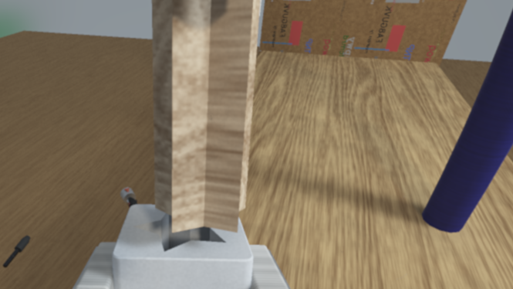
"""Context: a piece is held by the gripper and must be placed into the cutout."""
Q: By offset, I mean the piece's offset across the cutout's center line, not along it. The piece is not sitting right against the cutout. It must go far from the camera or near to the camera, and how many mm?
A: Far from the camera, by 5.1 mm.

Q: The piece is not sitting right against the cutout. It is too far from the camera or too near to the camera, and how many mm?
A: Too near to the camera, by 5.1 mm.

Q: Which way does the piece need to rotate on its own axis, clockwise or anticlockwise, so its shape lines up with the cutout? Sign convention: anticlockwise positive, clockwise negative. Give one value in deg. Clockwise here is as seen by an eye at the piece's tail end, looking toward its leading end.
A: 16

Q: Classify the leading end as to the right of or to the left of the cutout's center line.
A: Right

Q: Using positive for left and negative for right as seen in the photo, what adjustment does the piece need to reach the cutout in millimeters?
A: +5.8 mm
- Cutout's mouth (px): [182, 227]
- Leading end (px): [201, 214]
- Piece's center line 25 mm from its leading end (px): [203, 132]
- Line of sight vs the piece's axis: 66°
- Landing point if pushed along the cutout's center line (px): [200, 235]
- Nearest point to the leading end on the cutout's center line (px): [182, 206]
